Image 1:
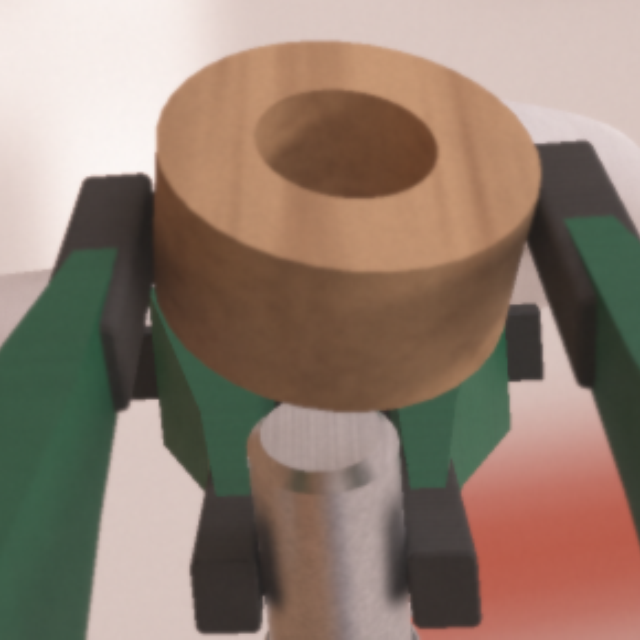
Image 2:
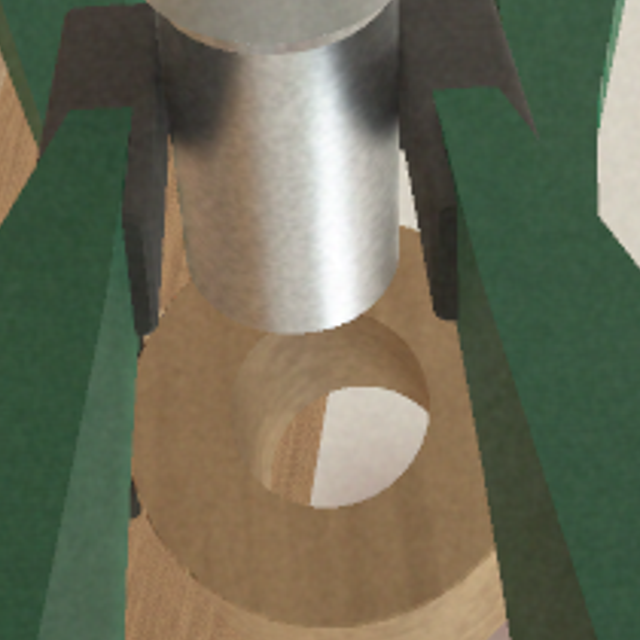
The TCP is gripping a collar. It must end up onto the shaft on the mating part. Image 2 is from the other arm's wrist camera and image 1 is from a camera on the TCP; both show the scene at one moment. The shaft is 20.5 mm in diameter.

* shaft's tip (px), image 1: x=321, y=430
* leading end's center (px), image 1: x=327, y=276
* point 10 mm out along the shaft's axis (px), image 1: x=315, y=368
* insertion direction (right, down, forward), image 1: [0.12, 0.93, 0.36]
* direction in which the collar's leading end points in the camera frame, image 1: [-0.03, 0.82, 0.57]
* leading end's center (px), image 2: x=327, y=404
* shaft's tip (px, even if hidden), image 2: x=292, y=259
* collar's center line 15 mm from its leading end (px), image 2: x=351, y=455
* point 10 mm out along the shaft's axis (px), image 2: x=297, y=324
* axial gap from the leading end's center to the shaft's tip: 24 mm
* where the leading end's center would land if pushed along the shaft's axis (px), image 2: x=320, y=258
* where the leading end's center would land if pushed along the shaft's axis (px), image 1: x=340, y=429
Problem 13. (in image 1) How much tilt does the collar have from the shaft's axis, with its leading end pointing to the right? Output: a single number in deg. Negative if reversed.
-9
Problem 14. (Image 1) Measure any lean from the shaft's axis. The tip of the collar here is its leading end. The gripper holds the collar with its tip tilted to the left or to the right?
The tip is tilted to the left.
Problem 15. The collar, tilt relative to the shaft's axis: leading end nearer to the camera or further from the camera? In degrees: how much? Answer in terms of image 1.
13 degrees further
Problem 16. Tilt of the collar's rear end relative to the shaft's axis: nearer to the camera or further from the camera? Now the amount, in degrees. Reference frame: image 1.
13 degrees nearer
